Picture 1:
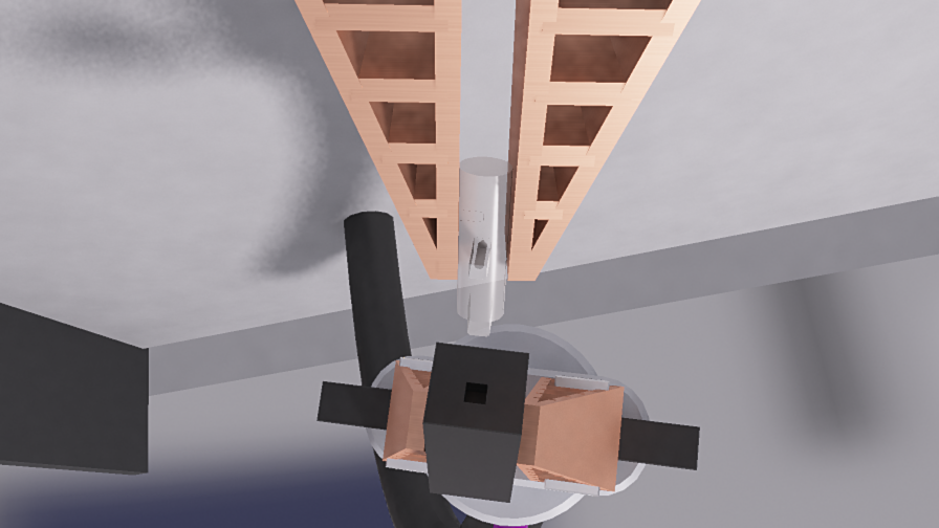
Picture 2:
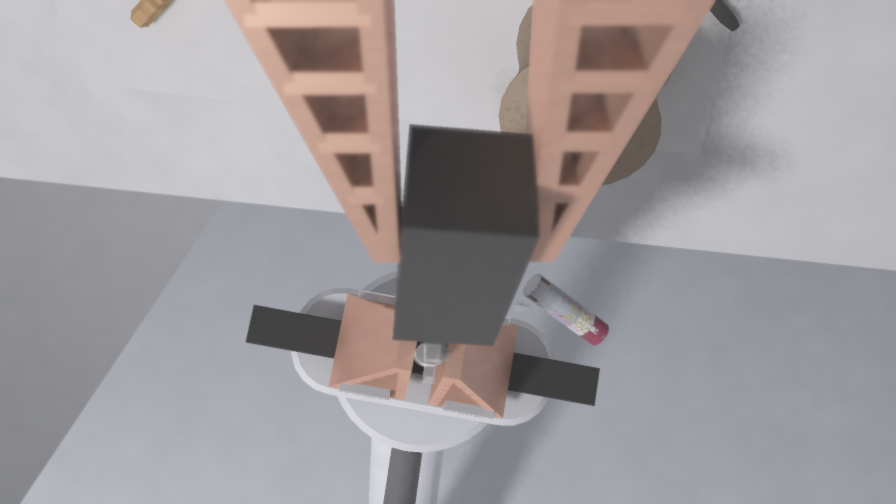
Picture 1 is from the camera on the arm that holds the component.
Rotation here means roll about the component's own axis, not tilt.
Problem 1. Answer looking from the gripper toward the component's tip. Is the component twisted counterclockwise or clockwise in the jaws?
Clockwise

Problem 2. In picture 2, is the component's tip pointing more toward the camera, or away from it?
Toward
